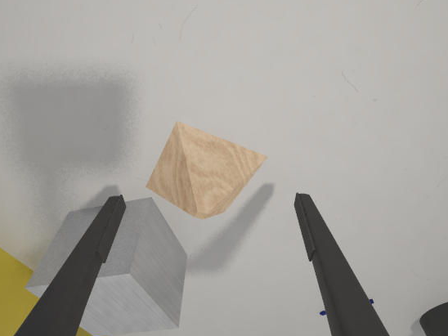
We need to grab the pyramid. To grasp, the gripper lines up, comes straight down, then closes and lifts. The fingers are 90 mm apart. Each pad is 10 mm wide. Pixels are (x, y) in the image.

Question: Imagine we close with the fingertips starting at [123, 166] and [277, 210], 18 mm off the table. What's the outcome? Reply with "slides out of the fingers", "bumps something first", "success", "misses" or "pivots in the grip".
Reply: slides out of the fingers
